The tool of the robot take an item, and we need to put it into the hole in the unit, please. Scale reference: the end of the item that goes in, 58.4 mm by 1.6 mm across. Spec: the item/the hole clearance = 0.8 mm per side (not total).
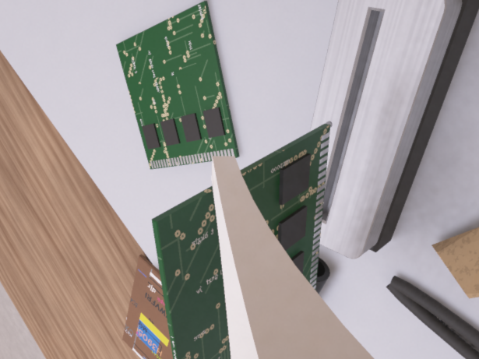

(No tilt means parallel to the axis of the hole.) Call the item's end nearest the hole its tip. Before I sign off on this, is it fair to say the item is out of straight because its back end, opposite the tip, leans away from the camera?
Yes
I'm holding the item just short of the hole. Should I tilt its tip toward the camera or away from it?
Away from the camera.
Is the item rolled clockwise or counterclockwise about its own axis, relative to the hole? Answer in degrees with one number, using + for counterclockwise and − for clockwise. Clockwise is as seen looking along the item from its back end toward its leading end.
7
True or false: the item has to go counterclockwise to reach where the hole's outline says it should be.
False.
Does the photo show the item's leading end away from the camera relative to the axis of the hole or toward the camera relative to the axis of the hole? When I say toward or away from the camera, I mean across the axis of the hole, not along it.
away
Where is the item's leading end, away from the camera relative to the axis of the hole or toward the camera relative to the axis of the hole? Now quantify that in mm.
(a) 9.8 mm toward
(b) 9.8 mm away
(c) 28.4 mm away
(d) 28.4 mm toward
b
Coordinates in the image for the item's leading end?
(319, 225)
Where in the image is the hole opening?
(344, 129)
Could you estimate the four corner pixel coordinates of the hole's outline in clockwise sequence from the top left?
(370, 10), (381, 12), (325, 221), (316, 218)
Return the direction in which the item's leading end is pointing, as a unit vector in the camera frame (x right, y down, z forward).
[0.70, -0.48, 0.53]
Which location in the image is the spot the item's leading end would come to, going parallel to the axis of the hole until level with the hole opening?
(350, 206)
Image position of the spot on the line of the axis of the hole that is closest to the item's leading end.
(311, 144)
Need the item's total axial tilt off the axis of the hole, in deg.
5°
